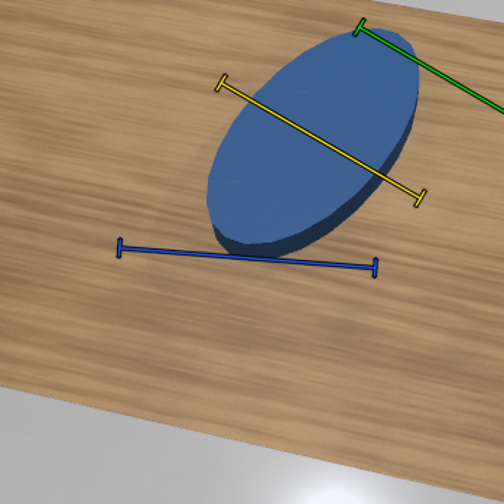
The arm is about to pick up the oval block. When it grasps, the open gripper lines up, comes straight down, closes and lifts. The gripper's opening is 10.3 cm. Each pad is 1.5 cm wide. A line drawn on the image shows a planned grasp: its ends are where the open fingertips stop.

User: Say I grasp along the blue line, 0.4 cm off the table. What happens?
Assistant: It slips out as the fingers close.
